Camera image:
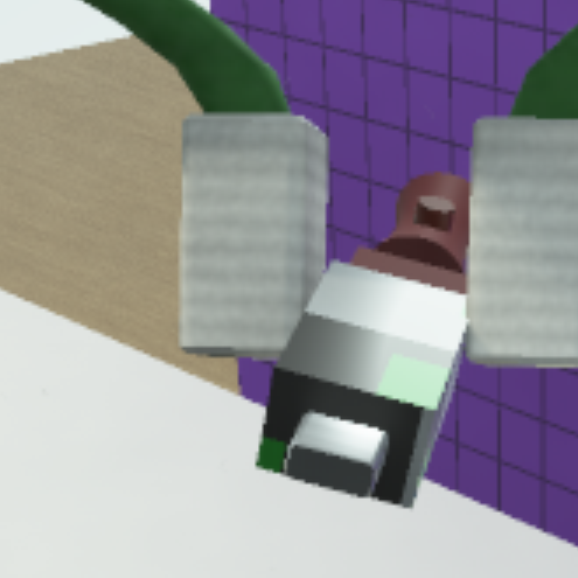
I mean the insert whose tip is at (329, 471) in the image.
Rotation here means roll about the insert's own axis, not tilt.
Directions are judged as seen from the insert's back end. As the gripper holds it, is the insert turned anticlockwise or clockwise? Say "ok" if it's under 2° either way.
Anticlockwise
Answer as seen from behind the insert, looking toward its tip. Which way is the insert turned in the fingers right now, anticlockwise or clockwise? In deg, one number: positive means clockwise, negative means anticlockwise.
-14
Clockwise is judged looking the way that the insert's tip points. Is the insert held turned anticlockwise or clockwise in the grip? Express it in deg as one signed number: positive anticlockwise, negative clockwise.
14
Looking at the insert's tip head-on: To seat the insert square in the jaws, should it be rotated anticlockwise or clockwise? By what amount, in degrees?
Anticlockwise, 14°
